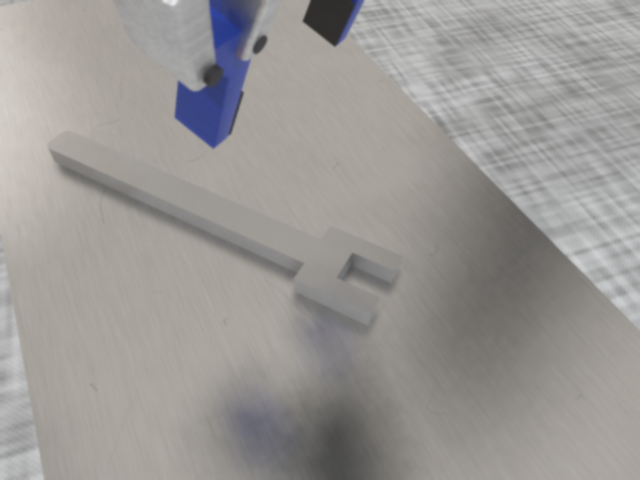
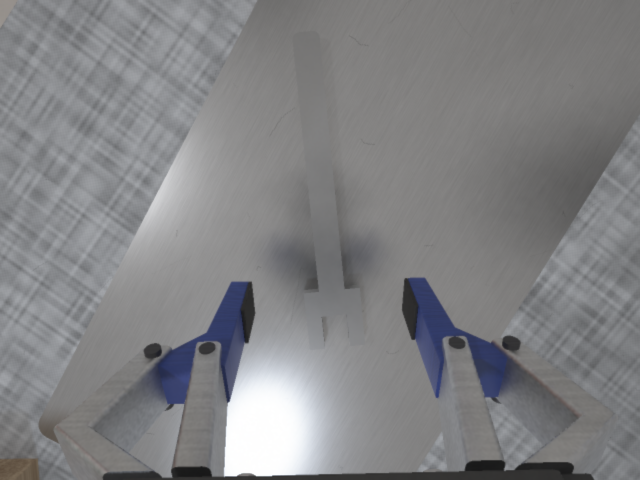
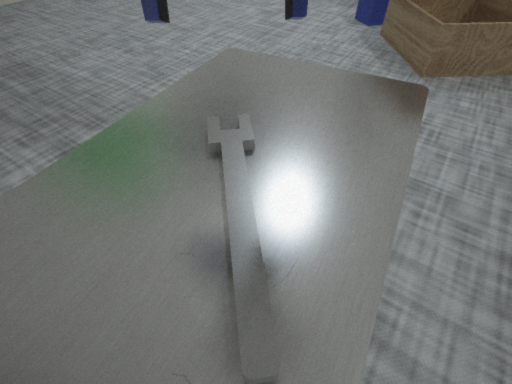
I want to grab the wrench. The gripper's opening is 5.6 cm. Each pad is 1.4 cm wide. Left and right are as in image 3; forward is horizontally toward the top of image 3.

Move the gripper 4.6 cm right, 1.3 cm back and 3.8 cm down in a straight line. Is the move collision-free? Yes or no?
Yes
